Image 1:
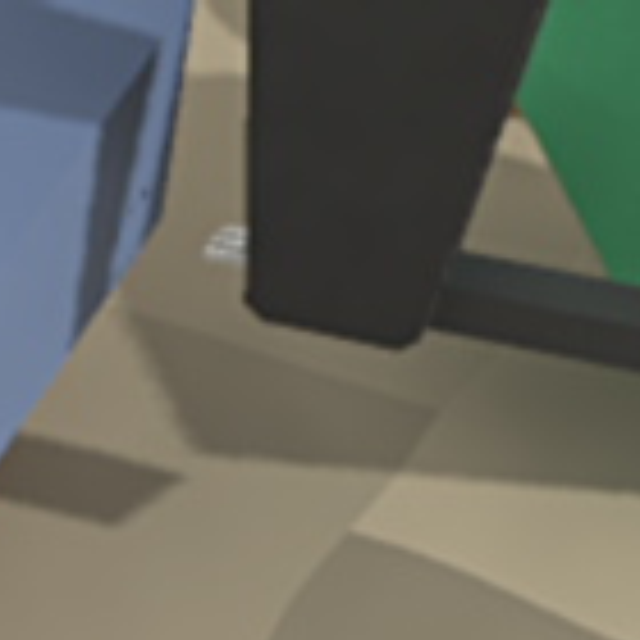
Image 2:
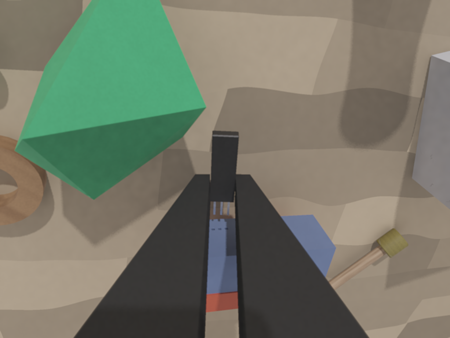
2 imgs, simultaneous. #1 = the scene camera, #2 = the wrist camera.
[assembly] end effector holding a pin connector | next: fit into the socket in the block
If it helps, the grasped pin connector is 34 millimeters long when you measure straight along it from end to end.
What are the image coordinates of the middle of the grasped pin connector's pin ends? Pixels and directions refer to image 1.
(212, 242)
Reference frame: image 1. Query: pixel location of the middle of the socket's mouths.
(132, 212)
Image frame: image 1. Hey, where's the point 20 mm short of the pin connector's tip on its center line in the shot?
(474, 295)
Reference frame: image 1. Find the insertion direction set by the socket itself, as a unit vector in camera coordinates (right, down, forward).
[-0.91, -0.32, 0.26]
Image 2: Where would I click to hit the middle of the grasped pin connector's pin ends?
(221, 214)
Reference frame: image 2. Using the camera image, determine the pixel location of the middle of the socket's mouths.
(219, 228)
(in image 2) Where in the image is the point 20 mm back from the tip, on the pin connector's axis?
(223, 169)
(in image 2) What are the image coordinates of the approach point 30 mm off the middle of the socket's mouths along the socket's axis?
(230, 159)
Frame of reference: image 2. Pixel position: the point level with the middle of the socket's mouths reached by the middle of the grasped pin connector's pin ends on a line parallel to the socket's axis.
(219, 227)
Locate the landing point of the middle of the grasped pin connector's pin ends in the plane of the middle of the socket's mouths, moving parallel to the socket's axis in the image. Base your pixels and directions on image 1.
(131, 218)
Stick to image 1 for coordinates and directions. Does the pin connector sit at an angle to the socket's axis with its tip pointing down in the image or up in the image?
down
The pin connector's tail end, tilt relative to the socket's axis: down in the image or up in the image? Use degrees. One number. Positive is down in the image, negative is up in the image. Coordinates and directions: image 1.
-5.0
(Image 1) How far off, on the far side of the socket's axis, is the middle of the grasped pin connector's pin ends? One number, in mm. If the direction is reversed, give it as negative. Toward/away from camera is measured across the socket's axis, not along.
0.5
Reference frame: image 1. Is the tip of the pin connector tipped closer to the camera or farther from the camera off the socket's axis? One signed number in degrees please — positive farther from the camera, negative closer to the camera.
-3.2
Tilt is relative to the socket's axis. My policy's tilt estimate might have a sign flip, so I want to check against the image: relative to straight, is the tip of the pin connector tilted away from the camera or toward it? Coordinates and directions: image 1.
The tip is tilted toward the camera.
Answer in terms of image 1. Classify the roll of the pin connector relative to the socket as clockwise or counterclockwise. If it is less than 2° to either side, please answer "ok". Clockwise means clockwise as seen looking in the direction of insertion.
clockwise
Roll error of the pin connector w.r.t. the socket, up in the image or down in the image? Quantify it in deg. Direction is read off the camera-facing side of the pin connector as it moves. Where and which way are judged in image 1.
13.6° up
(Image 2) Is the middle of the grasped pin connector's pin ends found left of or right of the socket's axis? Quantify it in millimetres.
0.3 mm left
